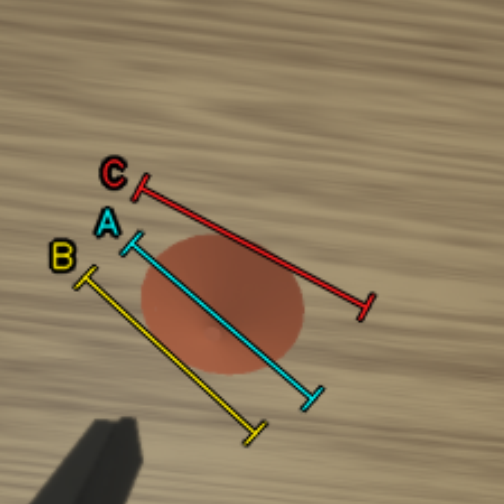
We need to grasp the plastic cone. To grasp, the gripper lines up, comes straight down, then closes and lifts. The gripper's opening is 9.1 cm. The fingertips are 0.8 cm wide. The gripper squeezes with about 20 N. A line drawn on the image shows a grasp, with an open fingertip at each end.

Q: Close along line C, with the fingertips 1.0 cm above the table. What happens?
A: The fingers miss it, and close on air.
